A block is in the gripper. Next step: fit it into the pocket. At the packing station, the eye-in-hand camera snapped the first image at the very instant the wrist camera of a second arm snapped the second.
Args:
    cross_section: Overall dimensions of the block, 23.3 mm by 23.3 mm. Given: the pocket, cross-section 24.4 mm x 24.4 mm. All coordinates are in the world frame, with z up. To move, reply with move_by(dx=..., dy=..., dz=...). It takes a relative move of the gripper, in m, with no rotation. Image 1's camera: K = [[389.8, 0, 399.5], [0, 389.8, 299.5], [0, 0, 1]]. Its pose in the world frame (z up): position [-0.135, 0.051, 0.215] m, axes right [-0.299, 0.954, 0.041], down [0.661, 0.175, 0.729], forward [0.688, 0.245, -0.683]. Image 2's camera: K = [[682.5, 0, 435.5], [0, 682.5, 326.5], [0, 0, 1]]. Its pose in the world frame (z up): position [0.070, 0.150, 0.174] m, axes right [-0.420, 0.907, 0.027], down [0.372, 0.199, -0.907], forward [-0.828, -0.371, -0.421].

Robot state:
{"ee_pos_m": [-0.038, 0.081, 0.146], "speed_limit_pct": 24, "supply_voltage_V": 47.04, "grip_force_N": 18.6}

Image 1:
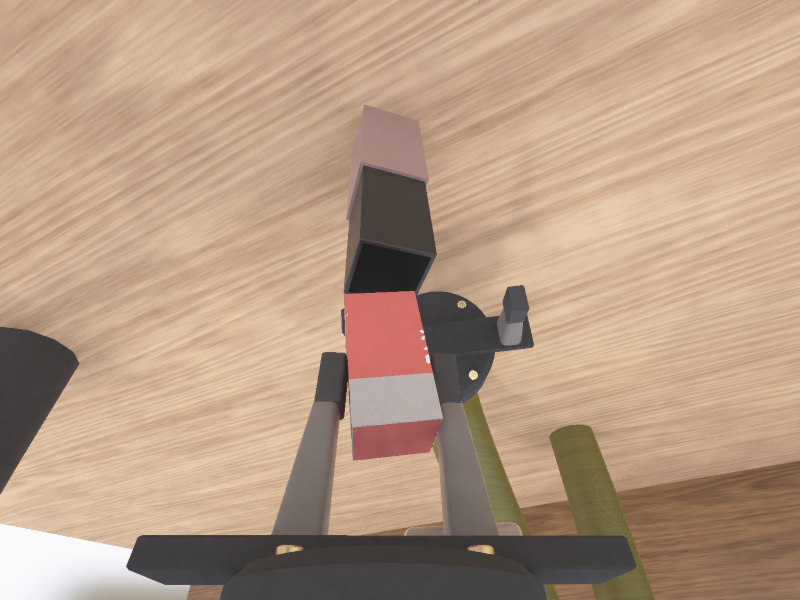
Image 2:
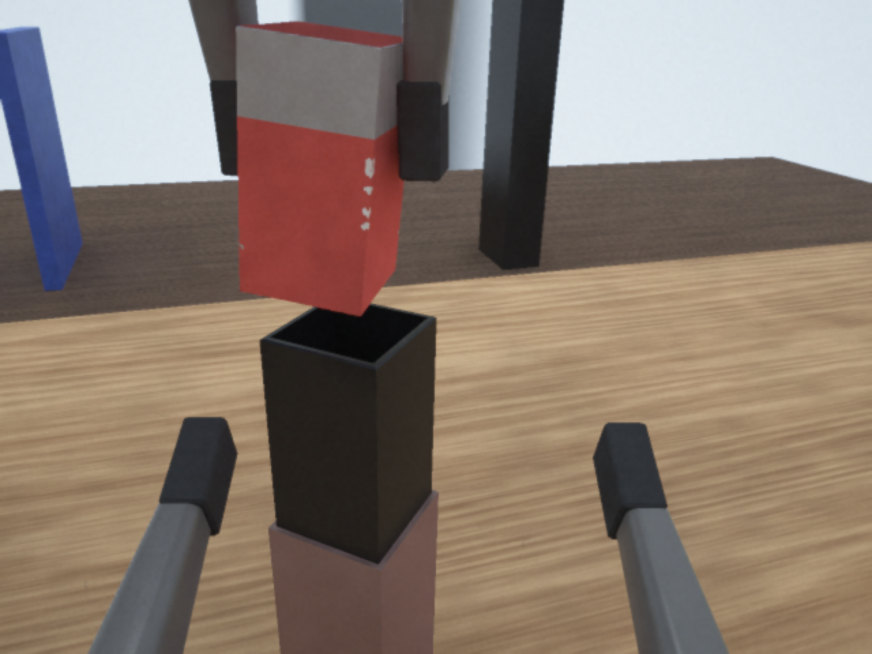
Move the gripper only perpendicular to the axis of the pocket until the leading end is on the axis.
move_by(dx=-0.008, dy=0.002, dz=0.000)
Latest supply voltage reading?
47.04 V
